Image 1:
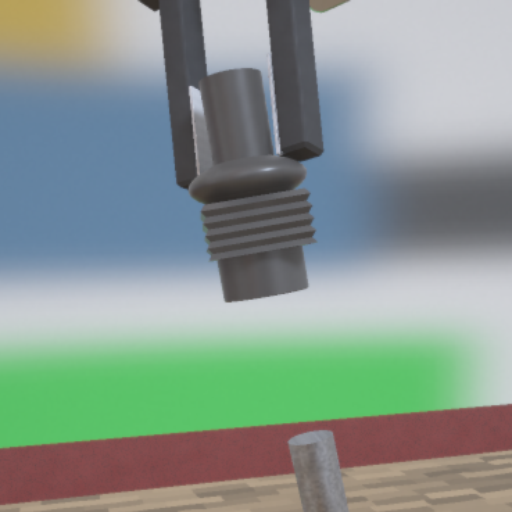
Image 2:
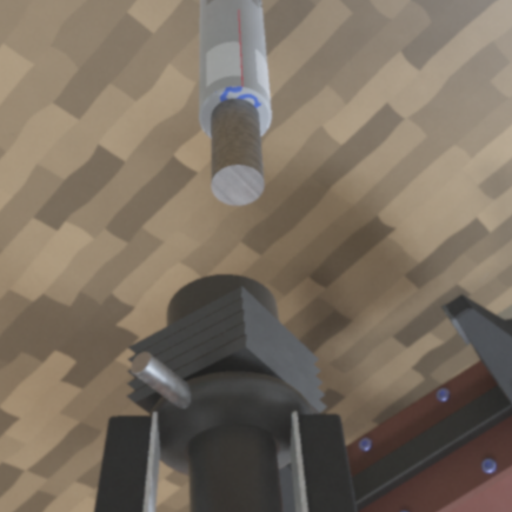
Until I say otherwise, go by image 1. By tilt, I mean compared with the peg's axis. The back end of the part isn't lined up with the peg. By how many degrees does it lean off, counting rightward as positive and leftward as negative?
+3°
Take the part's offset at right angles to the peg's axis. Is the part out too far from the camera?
Yes
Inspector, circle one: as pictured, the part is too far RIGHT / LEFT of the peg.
Left
